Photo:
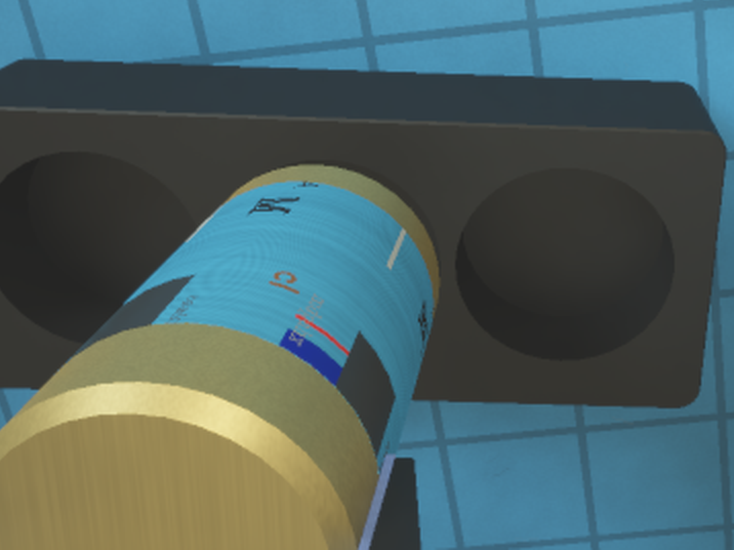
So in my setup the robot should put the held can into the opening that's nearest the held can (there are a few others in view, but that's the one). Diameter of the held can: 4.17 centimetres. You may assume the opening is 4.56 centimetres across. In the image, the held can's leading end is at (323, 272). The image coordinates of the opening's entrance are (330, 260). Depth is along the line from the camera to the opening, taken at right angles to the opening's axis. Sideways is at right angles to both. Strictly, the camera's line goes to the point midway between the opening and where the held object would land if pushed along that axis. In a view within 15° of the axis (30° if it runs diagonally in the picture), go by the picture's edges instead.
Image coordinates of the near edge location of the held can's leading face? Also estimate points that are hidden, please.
(364, 182)

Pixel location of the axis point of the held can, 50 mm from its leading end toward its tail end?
(203, 481)

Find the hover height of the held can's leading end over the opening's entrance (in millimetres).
22.6 mm

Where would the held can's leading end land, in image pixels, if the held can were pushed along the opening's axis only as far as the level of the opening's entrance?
(351, 211)

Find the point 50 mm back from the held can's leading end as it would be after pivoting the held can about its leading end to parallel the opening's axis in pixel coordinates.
(215, 505)

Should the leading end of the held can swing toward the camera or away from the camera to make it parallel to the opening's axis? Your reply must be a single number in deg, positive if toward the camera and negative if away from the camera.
3.1

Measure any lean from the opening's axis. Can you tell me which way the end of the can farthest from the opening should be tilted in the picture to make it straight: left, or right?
Right

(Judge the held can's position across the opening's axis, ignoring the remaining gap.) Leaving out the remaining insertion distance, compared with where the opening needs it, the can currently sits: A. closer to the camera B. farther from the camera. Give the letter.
A
